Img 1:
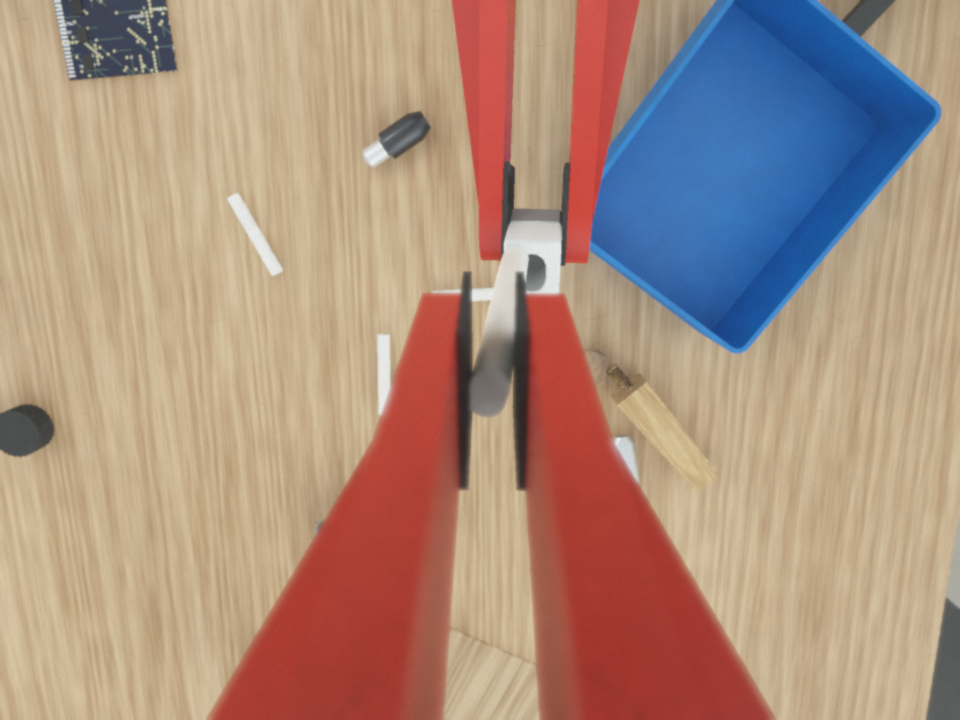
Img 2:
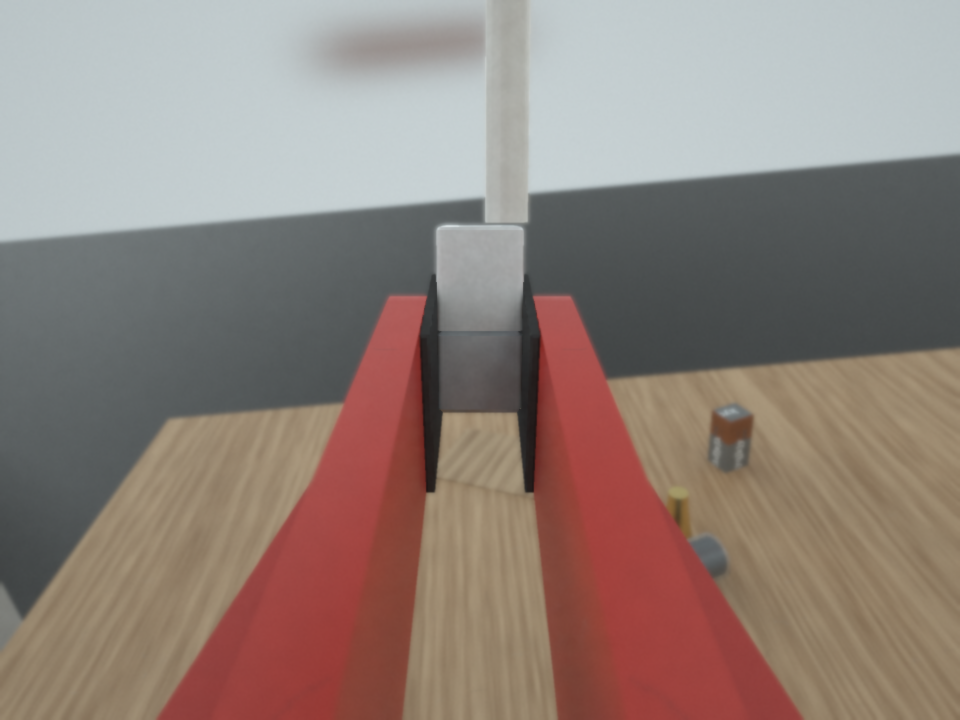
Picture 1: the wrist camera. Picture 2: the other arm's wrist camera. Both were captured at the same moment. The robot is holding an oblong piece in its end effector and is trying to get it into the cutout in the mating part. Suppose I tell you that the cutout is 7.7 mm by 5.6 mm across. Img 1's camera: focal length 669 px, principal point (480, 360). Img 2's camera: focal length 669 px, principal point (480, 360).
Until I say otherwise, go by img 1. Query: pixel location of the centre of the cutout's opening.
(531, 273)
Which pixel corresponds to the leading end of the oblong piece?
(513, 264)
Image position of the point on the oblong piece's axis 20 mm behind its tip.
(505, 304)
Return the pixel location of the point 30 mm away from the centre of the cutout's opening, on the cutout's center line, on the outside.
(523, 340)
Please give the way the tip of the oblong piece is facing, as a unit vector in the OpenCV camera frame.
[0.11, -0.46, 0.88]
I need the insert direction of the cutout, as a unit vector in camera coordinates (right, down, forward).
[0.11, -0.46, 0.88]
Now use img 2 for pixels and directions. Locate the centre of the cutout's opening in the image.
(479, 225)
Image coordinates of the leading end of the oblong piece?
(506, 222)
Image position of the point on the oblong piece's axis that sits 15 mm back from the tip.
(507, 99)
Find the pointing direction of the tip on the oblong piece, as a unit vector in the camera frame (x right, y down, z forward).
[0.00, 0.98, 0.21]
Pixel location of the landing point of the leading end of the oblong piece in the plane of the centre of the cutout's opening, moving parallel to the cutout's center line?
(506, 226)
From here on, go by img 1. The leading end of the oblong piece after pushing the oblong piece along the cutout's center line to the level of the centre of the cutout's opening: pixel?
(513, 263)
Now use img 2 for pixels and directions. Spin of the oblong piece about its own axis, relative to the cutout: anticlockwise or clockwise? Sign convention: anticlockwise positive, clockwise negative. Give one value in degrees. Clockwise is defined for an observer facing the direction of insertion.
-16
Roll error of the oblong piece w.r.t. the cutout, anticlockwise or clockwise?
clockwise
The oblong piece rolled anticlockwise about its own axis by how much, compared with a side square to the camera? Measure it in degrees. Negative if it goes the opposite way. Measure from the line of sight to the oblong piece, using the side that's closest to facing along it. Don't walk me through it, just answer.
-13
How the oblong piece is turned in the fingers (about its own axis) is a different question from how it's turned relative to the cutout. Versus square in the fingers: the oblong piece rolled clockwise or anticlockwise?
clockwise
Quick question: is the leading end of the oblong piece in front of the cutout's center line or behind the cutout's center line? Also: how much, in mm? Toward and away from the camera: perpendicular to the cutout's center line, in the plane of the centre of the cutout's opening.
1.9 mm in front
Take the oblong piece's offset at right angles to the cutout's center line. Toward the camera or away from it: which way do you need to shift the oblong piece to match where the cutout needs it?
Away
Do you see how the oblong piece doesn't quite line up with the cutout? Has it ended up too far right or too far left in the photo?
It's ended up too far right.
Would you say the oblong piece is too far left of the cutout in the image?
No
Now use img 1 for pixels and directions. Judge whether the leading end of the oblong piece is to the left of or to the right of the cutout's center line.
left
